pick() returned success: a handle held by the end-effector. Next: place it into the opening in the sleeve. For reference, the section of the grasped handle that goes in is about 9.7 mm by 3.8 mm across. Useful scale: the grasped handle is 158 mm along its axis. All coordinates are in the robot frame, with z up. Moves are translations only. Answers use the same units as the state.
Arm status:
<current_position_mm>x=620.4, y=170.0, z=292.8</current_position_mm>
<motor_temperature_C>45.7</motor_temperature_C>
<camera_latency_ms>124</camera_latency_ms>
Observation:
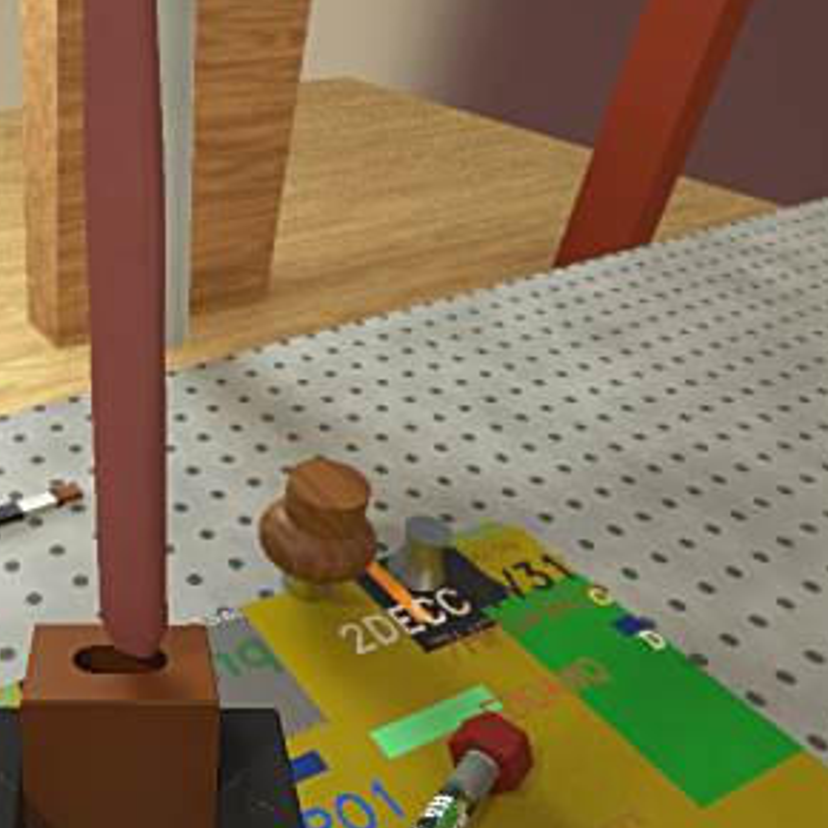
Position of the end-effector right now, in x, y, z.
x=620.4, y=170.0, z=292.8
